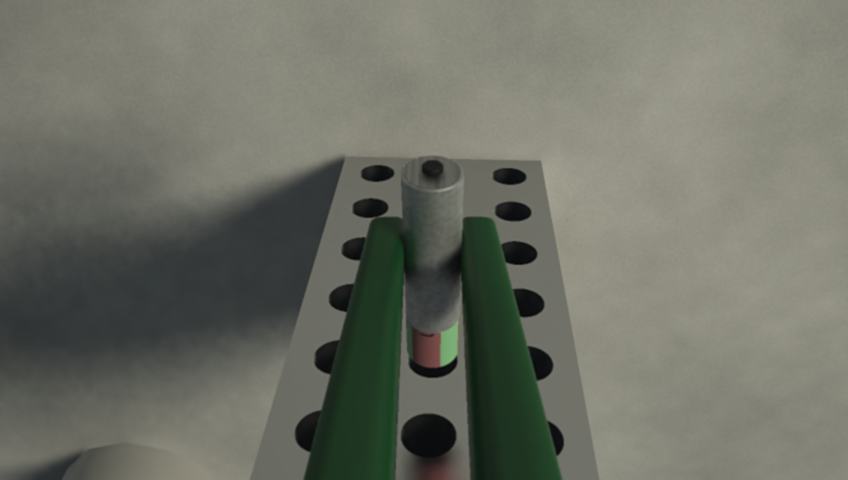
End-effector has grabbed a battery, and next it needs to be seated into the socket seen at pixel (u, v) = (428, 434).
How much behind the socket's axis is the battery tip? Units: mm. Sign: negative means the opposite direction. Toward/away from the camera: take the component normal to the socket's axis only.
+8.8

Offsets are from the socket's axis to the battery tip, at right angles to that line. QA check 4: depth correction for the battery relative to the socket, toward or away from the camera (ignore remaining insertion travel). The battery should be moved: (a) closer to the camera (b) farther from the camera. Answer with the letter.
a

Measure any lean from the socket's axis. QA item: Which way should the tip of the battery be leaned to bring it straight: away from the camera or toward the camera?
The tip should be leaned 5.9° toward the camera.

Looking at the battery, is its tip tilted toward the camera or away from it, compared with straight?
away

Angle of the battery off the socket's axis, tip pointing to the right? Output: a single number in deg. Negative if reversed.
+0.3
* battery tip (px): x=432, y=348
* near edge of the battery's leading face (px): x=432, y=368
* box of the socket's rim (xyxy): [400, 413, 456, 457]
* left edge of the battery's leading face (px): x=408, y=348
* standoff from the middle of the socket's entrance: 15.8 mm
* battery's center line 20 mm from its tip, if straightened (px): x=433, y=270
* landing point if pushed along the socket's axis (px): x=432, y=402
